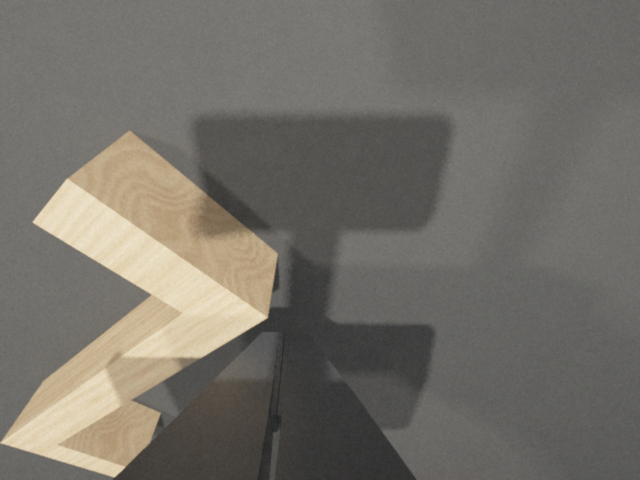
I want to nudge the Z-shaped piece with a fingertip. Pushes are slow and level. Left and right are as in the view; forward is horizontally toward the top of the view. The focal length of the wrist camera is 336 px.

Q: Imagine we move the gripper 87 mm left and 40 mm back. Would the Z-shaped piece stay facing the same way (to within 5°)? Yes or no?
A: Yes

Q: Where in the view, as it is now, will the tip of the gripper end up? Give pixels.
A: (73, 400)

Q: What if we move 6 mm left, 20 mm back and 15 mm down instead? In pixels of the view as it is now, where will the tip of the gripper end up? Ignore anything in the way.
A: (275, 339)

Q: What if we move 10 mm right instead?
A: (315, 339)
